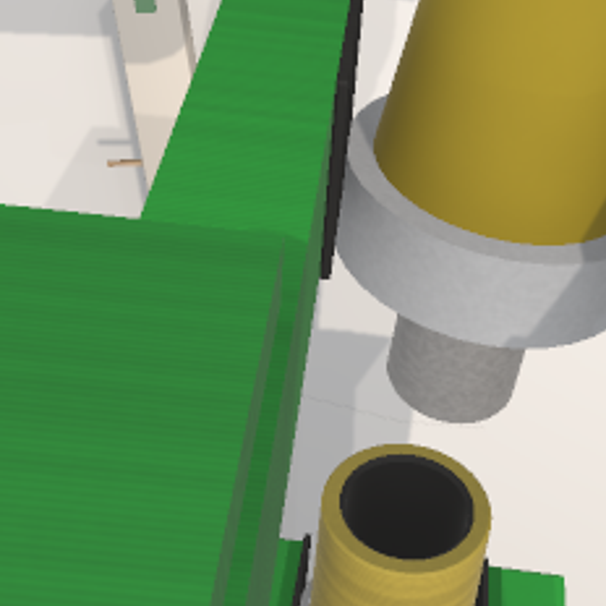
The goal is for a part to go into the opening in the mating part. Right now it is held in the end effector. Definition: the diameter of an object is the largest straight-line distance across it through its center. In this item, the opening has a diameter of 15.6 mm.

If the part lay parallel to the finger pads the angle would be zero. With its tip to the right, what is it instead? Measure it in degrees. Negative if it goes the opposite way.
-4
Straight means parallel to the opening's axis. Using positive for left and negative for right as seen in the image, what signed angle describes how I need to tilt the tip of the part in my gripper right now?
-4°
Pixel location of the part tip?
(449, 378)
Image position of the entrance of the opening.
(407, 504)
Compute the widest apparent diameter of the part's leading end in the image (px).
122 px
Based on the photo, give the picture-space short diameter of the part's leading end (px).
82 px
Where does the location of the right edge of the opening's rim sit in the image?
(468, 515)
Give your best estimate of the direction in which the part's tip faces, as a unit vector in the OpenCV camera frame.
[-0.18, 0.85, 0.50]
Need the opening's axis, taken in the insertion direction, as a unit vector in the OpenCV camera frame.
[-0.12, 0.87, 0.49]
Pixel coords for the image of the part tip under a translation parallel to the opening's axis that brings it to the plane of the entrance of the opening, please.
(426, 507)
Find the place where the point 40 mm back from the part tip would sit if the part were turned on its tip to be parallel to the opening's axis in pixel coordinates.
(502, 69)
